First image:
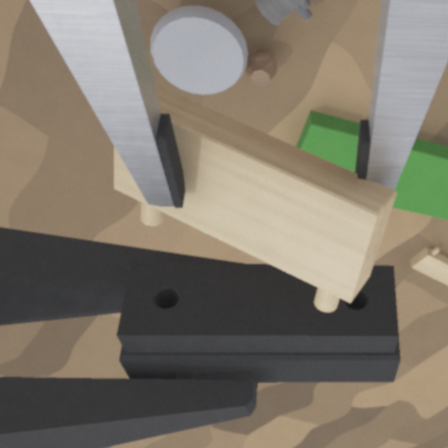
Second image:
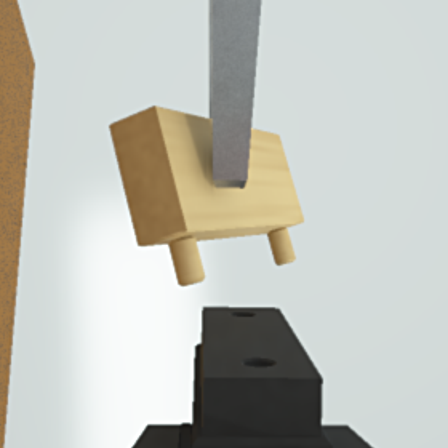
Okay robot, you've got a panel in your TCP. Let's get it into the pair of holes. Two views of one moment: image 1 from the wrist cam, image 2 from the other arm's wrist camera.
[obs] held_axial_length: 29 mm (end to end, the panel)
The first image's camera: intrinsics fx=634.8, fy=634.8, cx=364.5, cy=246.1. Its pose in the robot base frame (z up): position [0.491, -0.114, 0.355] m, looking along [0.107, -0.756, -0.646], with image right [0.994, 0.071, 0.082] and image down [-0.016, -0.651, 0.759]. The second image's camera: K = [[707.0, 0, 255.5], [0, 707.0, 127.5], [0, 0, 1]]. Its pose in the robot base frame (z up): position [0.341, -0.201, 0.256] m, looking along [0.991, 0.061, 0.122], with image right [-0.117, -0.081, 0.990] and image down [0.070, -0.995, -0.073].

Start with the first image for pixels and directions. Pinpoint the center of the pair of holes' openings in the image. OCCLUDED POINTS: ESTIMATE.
(262, 298)
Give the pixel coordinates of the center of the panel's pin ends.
(236, 262)
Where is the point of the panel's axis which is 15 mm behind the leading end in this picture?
(244, 205)
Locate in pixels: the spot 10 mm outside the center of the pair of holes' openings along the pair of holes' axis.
(260, 275)
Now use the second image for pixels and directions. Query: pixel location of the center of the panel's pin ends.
(246, 272)
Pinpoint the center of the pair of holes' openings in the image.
(249, 334)
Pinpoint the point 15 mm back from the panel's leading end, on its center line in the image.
(226, 198)
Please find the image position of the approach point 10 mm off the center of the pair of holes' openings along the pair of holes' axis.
(251, 283)
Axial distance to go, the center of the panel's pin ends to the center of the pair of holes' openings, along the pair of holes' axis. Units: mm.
13 mm
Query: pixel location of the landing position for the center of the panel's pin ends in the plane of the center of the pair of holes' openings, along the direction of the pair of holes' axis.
(244, 340)
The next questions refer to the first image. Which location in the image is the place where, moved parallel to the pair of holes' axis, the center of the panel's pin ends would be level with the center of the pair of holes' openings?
(241, 292)
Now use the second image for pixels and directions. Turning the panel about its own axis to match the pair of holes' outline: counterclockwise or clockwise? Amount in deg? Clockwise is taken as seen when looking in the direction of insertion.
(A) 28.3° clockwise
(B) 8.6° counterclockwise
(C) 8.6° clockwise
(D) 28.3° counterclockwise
D
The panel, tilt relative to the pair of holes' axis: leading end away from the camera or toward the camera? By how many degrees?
8.9° toward
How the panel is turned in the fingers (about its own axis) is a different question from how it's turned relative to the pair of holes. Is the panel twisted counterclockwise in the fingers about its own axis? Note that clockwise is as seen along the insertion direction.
No
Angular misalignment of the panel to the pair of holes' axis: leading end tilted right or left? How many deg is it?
17.3° right
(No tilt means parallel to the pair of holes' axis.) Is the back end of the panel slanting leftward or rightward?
It slants leftward.
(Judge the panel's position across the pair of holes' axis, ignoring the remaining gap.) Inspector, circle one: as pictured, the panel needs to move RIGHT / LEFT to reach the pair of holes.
Right
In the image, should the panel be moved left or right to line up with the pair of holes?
Right
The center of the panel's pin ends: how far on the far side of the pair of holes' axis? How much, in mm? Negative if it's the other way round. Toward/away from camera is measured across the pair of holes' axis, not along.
-5
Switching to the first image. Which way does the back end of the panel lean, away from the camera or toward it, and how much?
Away from the camera, 14.9 degrees.
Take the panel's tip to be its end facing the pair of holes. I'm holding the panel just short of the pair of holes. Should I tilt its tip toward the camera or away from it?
Away from the camera.
